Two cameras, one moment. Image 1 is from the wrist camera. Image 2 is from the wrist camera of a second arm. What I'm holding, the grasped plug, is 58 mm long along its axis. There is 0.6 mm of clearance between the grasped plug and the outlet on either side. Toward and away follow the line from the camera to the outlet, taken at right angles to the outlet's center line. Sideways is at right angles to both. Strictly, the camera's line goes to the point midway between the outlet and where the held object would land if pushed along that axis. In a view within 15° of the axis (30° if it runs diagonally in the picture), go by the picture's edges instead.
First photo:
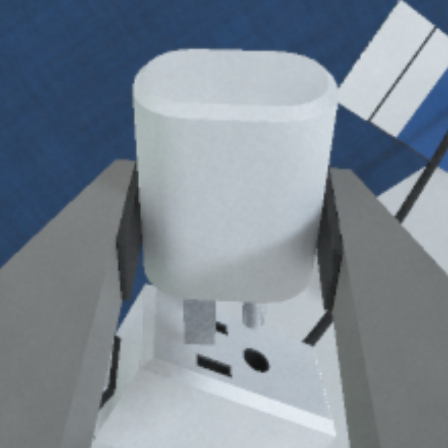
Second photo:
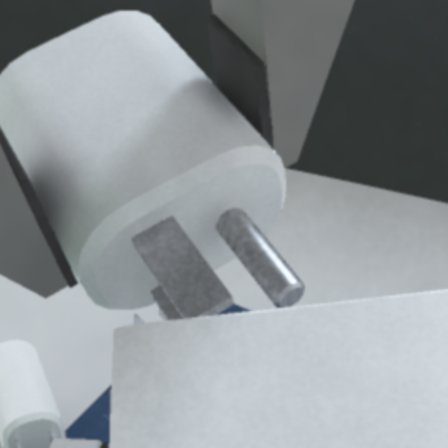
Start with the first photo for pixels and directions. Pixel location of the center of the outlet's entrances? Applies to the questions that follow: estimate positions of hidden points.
(233, 351)
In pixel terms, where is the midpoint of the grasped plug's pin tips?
(225, 320)
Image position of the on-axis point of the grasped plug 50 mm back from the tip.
(233, 118)
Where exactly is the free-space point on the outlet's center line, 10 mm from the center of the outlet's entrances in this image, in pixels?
(255, 320)
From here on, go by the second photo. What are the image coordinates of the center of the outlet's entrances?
(304, 359)
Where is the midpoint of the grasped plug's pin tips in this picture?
(253, 320)
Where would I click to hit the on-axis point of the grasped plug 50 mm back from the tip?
(95, 104)
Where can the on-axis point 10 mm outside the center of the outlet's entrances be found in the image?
(295, 298)
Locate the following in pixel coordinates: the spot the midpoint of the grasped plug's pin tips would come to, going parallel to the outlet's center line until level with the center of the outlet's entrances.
(258, 364)
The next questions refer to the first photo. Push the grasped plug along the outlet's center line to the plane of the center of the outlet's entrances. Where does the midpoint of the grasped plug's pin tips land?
(210, 343)
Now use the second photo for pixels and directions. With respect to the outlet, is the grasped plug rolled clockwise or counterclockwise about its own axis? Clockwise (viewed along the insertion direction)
Clockwise
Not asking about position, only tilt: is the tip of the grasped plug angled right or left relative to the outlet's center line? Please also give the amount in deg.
Right, 27°
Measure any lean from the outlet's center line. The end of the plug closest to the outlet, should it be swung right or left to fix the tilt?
It should be swung left.
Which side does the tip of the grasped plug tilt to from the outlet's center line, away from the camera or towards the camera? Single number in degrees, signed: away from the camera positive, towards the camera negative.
8
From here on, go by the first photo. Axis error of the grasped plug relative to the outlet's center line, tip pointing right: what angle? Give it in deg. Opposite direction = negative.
21
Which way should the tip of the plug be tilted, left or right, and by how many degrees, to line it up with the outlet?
Left, 21 degrees
